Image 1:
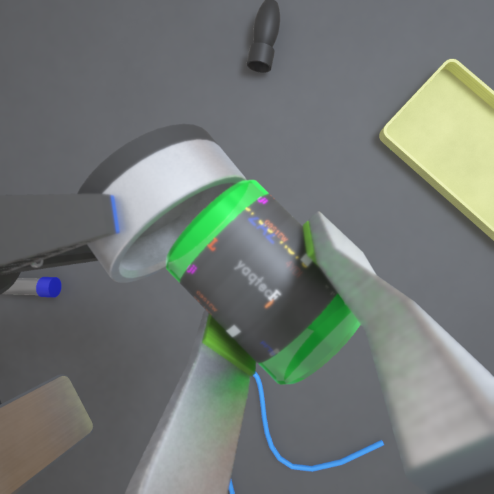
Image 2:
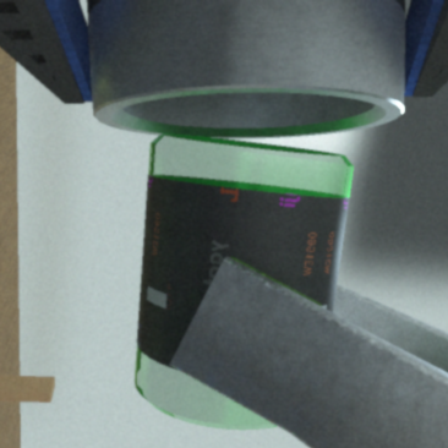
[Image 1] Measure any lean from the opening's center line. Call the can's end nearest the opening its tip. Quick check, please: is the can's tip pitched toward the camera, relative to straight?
Yes
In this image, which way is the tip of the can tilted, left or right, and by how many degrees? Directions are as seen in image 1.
Left, 7 degrees
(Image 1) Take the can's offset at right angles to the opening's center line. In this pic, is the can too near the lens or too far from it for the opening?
Too near
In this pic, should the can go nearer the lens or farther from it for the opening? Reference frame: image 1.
Farther
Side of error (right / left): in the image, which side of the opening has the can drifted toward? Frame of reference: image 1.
Right
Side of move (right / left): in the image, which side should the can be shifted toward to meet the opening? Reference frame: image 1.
Left
